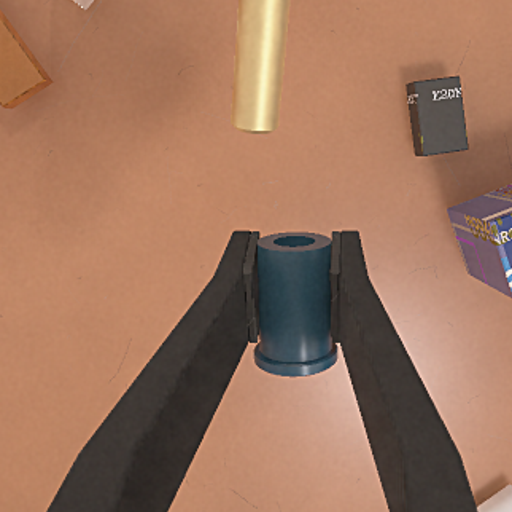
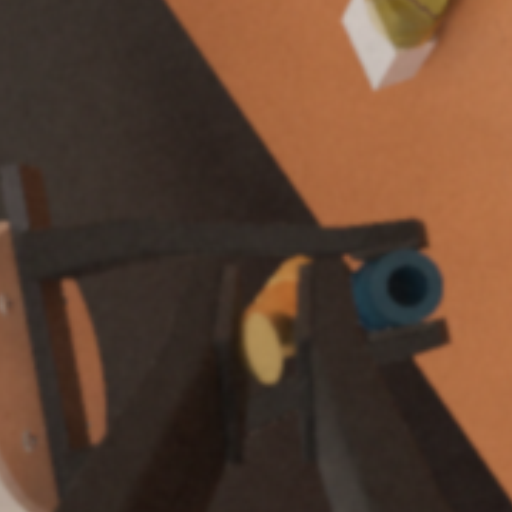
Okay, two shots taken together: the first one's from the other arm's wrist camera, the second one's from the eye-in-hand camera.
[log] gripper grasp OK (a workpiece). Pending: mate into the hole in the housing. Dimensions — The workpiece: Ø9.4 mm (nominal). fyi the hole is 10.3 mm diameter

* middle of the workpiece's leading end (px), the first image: [254, 128]
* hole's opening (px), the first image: [294, 241]
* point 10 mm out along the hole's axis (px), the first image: [293, 201]
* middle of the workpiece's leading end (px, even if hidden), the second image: [300, 279]
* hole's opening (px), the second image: [407, 286]
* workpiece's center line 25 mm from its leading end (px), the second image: [294, 290]
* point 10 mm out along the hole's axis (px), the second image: [415, 283]
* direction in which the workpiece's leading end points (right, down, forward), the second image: [-0.01, 0.00, 1.00]
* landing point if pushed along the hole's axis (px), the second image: [287, 288]
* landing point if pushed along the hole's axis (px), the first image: [258, 277]
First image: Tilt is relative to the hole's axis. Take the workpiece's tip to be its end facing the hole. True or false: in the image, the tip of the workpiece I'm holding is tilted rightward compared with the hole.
False
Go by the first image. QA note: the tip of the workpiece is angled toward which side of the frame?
Left
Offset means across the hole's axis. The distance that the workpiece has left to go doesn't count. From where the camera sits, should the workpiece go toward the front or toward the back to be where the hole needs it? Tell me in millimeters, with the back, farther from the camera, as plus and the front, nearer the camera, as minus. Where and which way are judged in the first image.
+27.8 mm
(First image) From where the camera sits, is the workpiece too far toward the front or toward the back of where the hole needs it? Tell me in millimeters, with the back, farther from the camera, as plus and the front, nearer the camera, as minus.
-27.8 mm
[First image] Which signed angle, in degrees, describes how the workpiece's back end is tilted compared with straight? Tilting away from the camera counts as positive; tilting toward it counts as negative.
-11°
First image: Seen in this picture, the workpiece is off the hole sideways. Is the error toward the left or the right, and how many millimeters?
Toward the left, 8.2 mm
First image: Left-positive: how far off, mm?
8.2 mm
